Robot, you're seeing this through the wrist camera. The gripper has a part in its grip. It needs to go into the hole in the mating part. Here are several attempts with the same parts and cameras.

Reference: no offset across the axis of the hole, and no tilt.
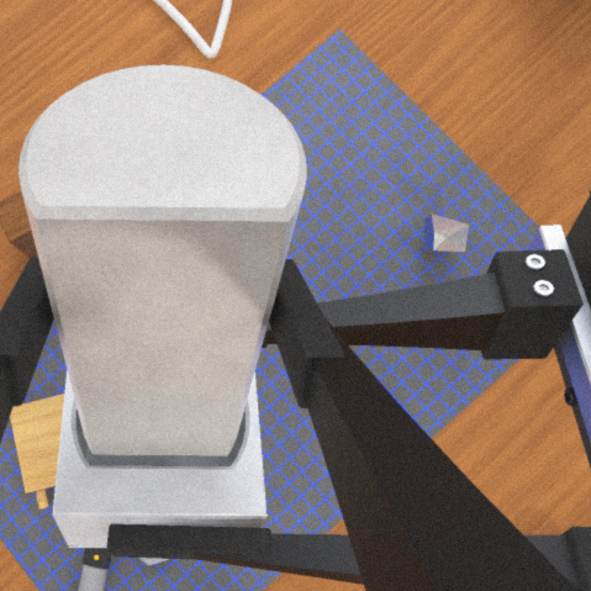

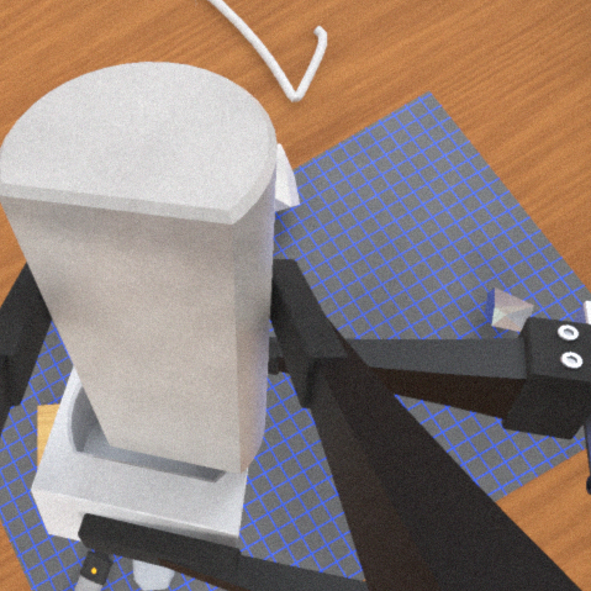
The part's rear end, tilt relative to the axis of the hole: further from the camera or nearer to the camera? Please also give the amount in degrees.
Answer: 1.9° nearer

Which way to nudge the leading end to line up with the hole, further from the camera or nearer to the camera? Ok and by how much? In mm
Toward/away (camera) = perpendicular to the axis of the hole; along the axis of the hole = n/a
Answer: 2 mm further

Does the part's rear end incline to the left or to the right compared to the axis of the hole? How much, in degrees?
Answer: 7.2° left

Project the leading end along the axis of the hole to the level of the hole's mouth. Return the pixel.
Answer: (184, 423)

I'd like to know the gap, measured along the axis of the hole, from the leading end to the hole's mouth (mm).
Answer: 3

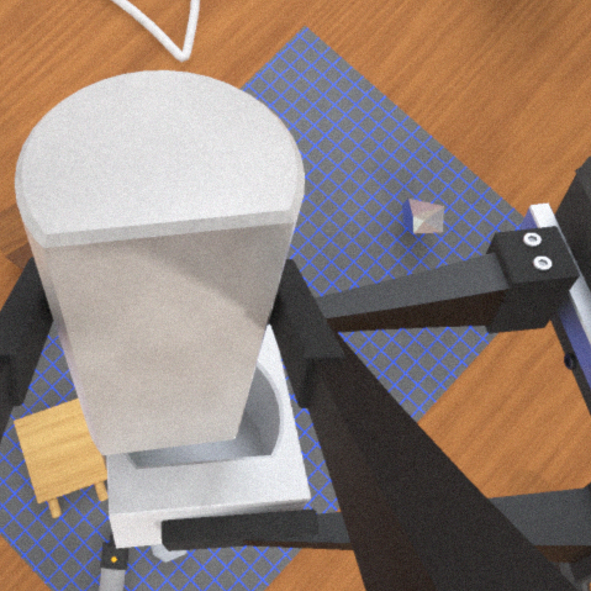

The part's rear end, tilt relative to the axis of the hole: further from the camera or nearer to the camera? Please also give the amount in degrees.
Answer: 2.7° nearer

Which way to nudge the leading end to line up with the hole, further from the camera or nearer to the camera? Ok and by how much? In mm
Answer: 2 mm further

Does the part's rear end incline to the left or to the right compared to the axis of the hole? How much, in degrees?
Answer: 0.5° left

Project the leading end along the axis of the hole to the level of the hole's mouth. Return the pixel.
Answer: (163, 415)

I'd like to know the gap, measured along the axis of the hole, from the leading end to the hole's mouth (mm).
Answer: 7

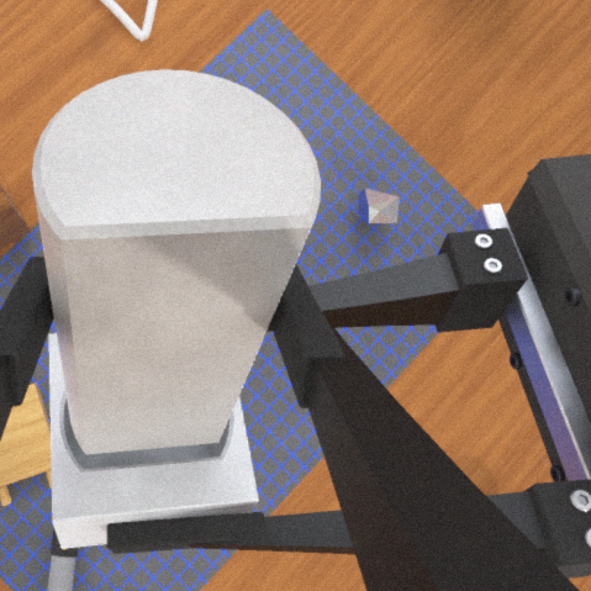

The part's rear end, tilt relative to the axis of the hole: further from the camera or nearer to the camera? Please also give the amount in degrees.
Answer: 0.2° nearer

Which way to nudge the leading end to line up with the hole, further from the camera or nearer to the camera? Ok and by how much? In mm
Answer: 0 mm

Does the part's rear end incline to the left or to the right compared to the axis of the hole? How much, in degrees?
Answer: 0.1° left

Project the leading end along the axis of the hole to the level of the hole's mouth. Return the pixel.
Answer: (147, 411)

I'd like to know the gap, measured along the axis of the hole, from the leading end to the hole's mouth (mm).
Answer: 3

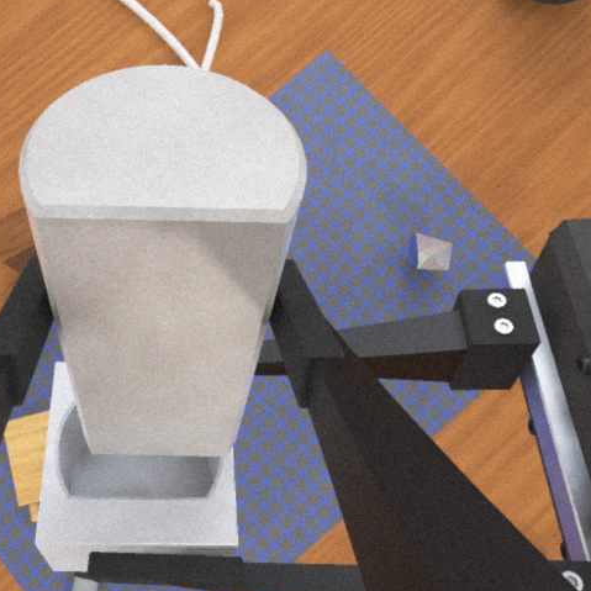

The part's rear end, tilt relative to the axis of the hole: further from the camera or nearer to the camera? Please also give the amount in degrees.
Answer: 0.0°

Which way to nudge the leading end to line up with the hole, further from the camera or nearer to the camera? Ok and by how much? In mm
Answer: 4 mm nearer

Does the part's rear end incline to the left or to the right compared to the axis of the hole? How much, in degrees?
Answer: 0.0°

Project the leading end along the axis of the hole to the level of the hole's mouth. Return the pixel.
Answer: (160, 432)

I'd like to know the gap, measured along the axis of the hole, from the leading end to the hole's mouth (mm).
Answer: 13

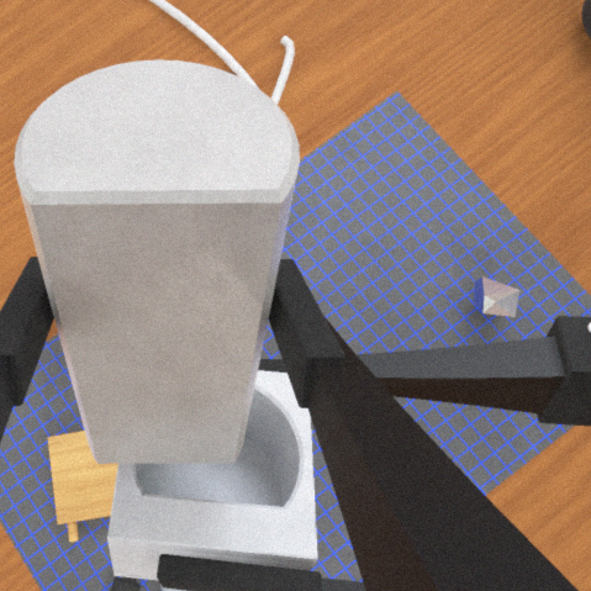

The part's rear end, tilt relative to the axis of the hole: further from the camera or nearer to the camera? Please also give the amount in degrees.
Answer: 1.3° nearer

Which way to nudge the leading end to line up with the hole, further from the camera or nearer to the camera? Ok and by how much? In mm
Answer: 1 mm nearer

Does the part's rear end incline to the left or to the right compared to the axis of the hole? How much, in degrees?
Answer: 1.5° left

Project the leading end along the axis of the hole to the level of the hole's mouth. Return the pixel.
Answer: (165, 438)

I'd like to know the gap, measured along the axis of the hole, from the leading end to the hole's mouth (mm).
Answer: 10

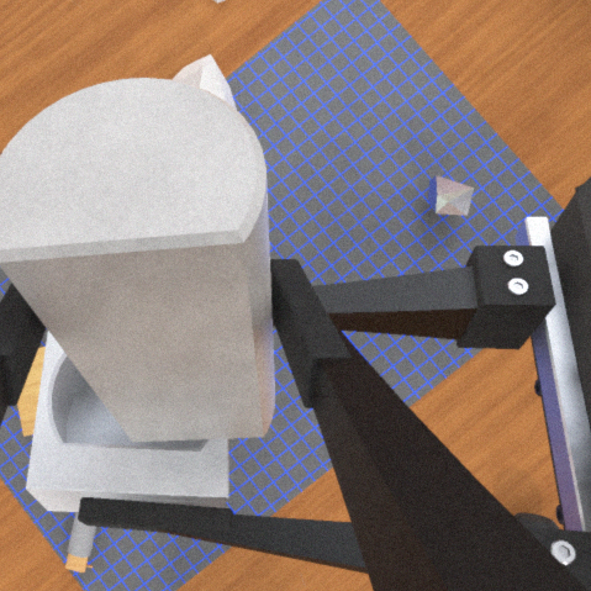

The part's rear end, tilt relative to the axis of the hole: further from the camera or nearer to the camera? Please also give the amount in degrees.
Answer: 1.0° further

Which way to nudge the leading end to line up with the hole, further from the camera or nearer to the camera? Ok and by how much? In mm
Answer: 2 mm further

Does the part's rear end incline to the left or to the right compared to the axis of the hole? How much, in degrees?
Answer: 9.5° left

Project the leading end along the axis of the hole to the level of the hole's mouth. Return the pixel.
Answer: (196, 401)

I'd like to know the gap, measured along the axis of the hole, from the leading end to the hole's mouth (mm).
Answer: 3

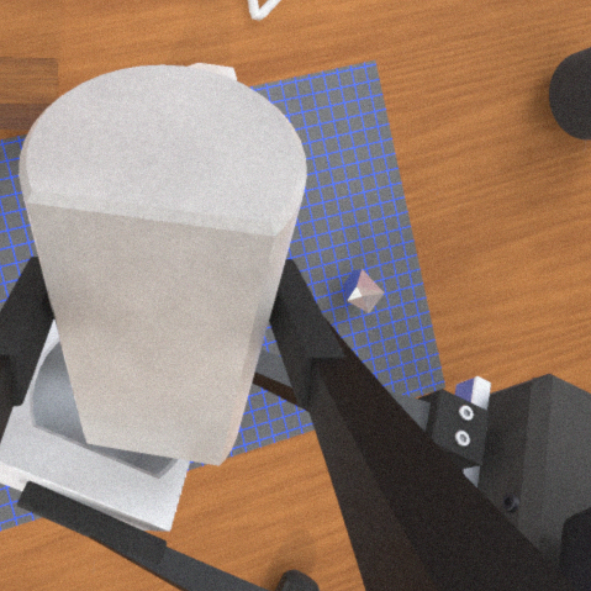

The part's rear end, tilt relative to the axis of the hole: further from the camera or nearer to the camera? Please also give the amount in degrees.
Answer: 15.8° nearer

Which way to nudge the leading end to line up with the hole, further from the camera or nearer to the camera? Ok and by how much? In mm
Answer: 6 mm nearer

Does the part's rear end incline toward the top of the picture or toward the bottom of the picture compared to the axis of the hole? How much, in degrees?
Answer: 22.2° up

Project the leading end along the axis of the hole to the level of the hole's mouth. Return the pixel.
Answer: (147, 418)

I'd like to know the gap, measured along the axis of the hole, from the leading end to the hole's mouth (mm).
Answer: 9
